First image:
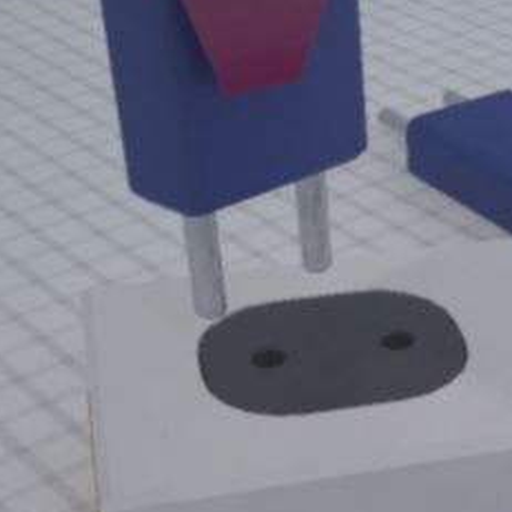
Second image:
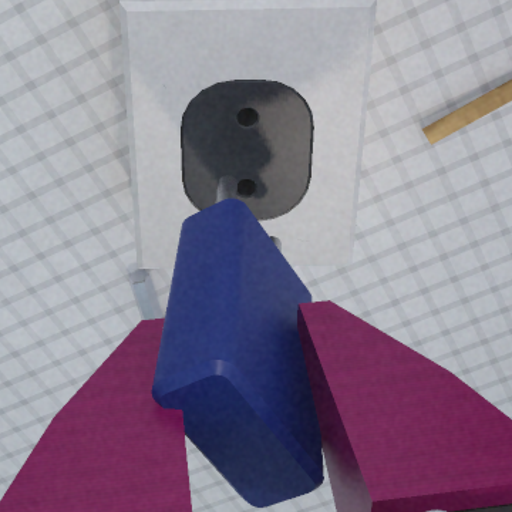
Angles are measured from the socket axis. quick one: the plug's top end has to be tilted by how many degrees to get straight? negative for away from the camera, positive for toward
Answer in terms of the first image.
+5°

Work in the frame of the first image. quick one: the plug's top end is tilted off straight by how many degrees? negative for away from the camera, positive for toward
-5°

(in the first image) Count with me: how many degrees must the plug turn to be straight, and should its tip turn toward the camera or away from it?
5 degrees, away from the camera.

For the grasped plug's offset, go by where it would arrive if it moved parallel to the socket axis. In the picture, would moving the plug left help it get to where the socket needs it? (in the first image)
No

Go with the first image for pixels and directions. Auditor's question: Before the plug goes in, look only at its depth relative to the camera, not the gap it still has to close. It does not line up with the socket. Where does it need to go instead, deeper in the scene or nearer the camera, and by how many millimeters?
Deeper in the scene, 1.4 mm

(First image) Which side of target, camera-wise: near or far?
Near.

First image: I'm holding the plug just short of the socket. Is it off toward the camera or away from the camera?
It's off toward the camera.

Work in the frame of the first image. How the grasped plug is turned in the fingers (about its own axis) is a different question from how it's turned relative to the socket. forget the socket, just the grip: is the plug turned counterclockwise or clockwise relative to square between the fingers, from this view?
counterclockwise

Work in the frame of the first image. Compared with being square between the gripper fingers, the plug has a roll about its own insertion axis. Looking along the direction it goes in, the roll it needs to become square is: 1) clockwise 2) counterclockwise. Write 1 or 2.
1

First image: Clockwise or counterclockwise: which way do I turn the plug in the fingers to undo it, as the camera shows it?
clockwise

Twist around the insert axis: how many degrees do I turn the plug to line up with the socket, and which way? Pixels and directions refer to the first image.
32°, clockwise
